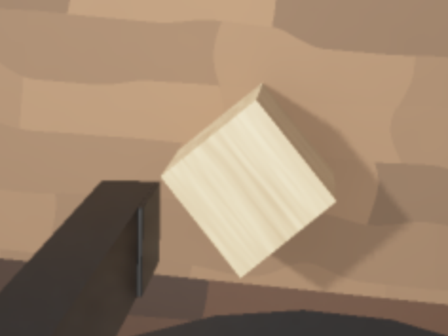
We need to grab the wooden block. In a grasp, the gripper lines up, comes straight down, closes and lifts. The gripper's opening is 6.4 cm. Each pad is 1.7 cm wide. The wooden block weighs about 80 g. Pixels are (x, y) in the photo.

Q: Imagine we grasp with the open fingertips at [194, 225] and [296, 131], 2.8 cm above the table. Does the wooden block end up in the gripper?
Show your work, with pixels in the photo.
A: Way in: clear.
The fingers overlap it by 1.6 cm from their tips.
Width at the pads: 5.4 cm
Once gripped, the pads press on it head-on.
Weight: about 80 g
Center of mass: [252, 174], 0.2 cm horizontally from the middle of where it's gripped
The pads can hold that.
Answer: Yes.
